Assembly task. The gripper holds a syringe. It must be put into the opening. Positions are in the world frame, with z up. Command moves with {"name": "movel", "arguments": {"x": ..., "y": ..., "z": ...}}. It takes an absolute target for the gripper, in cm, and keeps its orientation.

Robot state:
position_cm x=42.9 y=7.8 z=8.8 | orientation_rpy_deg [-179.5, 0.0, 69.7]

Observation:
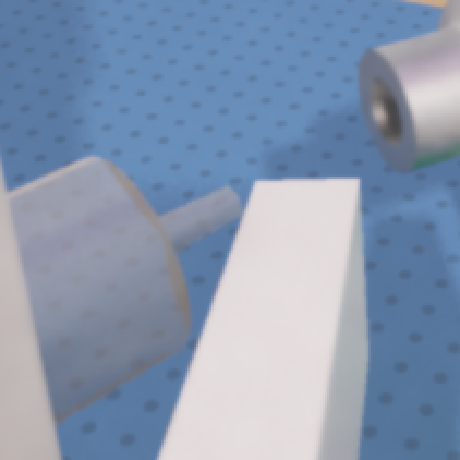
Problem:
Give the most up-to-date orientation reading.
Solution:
[-179.5, 0.0, 69.7]
